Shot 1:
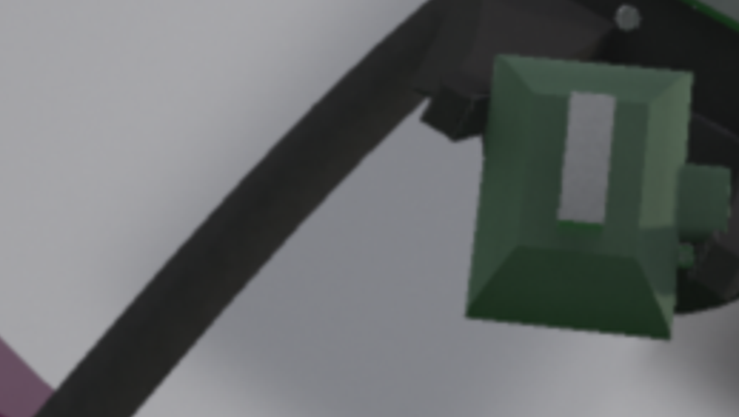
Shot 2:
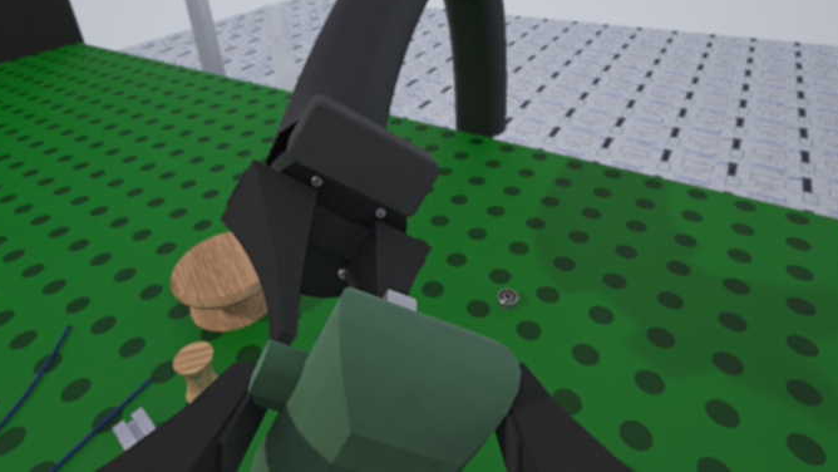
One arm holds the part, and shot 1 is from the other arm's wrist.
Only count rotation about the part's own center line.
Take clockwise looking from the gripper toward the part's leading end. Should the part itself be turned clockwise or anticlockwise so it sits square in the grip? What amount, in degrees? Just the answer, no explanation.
25° anticlockwise
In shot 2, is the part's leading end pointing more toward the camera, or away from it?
away
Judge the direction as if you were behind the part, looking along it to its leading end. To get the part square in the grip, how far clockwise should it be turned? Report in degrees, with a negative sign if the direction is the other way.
-25
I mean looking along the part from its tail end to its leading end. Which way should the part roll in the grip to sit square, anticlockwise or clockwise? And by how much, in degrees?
25° anticlockwise
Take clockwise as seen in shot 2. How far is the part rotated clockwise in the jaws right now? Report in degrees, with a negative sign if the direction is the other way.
25
